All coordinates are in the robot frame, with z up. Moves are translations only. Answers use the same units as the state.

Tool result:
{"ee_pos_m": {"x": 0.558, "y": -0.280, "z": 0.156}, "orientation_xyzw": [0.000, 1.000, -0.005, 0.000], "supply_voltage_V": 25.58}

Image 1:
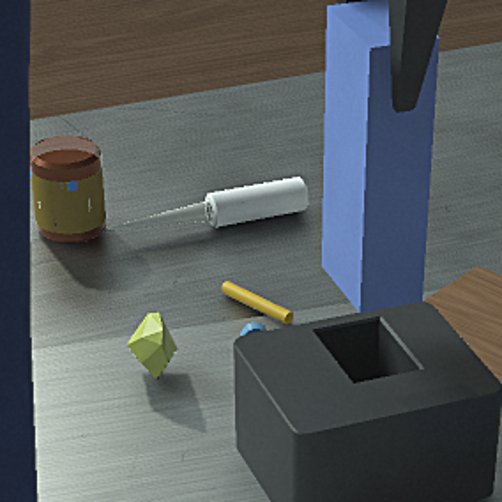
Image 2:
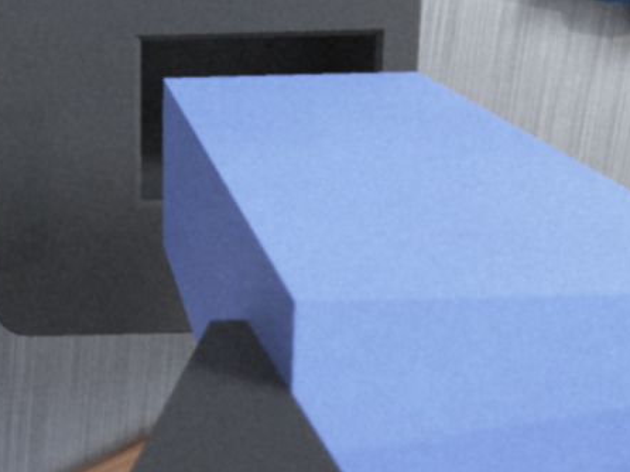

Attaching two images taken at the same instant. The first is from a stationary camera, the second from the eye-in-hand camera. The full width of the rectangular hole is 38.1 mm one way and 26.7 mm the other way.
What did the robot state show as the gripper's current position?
{"x": 0.558, "y": -0.280, "z": 0.156}
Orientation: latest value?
[0.000, 1.000, -0.005, 0.000]
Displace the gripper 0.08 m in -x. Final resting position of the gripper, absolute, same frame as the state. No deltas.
{"x": 0.478, "y": -0.280, "z": 0.156}
